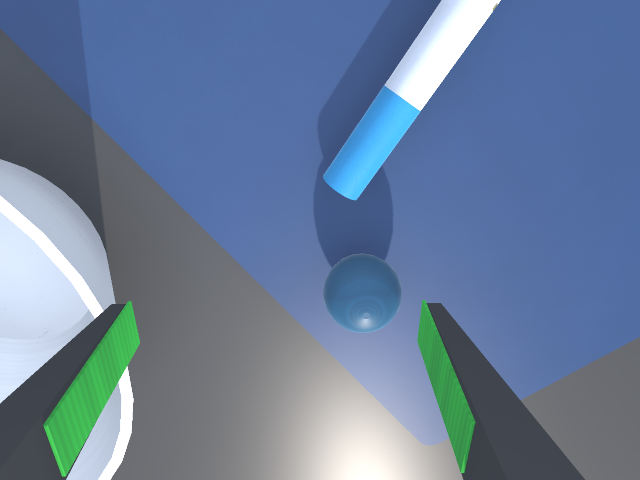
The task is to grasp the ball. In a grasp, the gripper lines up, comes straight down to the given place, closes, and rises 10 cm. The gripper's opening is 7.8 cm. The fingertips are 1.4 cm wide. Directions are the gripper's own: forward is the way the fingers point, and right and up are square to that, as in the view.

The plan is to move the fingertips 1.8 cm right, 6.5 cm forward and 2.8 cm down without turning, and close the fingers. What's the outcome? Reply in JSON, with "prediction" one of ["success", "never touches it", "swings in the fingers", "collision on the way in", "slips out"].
{"prediction": "success"}

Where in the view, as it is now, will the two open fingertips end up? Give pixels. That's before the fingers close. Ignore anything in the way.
(243, 285) and (422, 285)

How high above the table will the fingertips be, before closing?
0.8 cm

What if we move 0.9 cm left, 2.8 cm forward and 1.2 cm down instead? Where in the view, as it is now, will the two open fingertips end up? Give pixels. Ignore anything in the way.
(145, 303) and (372, 302)
